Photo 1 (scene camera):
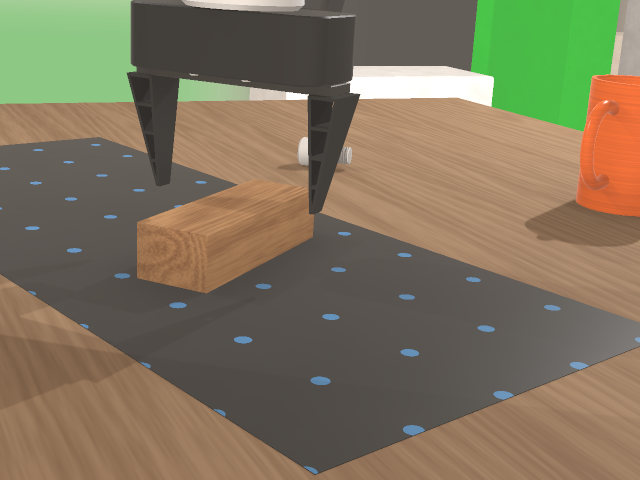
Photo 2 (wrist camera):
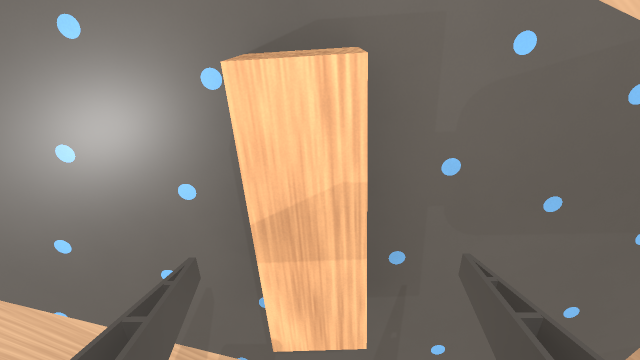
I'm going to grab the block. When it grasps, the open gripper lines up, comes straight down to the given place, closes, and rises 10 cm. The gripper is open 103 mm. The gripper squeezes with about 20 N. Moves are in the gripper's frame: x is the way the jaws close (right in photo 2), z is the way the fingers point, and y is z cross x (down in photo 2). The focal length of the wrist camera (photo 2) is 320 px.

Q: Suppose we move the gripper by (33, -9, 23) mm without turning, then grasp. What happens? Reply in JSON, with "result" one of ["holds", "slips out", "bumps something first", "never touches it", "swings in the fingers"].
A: {"result": "bumps something first"}

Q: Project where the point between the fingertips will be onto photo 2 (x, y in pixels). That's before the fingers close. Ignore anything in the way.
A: (401, 213)

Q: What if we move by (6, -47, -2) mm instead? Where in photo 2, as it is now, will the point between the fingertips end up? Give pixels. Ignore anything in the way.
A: (345, 156)

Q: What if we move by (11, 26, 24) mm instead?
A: (350, 274)
